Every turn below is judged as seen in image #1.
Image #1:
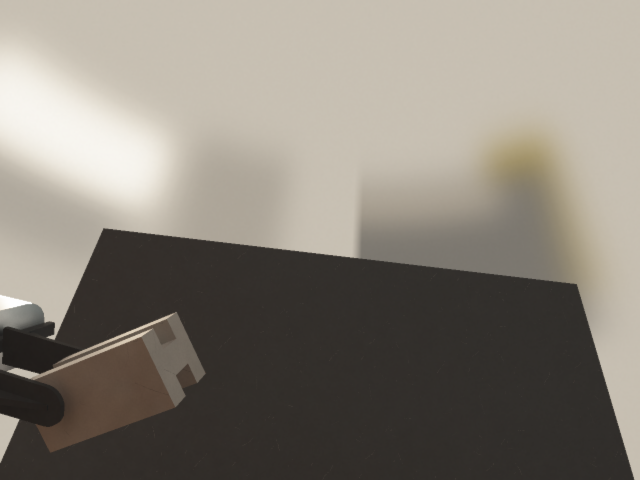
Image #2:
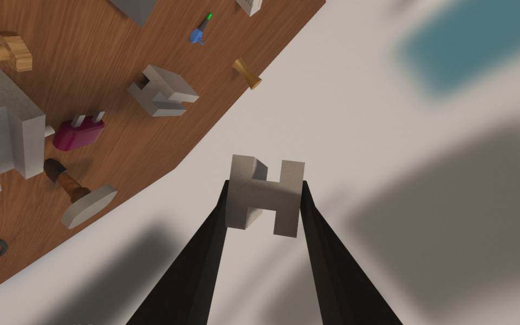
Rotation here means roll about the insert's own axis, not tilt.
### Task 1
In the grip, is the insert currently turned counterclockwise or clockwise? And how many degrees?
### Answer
counterclockwise, 7 degrees
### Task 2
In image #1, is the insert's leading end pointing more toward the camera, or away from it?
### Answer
toward
